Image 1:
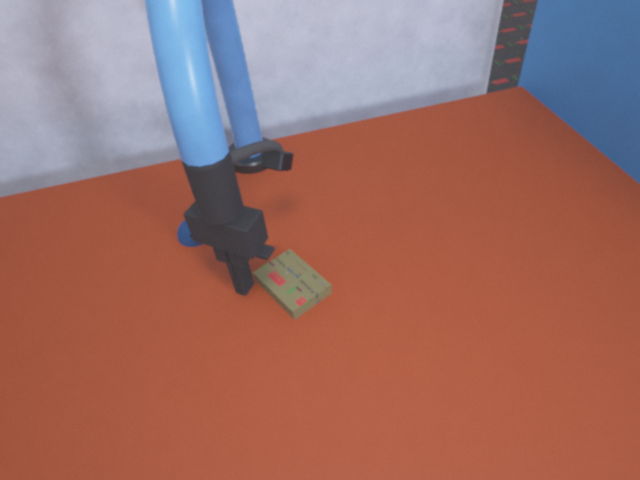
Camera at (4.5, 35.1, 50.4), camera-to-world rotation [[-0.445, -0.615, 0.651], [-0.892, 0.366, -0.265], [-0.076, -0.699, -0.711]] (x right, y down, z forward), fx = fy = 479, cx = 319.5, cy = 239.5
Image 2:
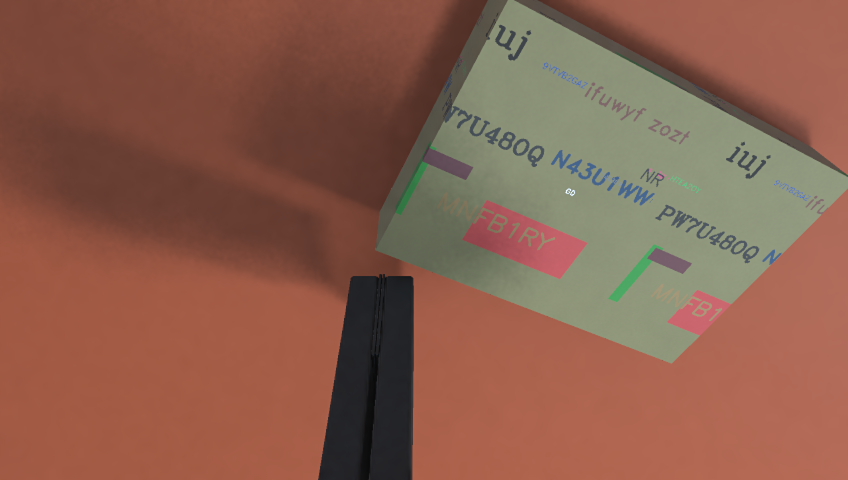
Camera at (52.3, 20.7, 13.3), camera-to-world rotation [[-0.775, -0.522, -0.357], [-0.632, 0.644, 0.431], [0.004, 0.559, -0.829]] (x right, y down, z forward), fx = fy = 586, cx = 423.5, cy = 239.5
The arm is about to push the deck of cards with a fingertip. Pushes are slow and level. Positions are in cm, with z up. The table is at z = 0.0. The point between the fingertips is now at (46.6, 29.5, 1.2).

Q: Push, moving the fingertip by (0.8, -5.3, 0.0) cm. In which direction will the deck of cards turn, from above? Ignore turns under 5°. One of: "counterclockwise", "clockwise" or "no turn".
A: clockwise
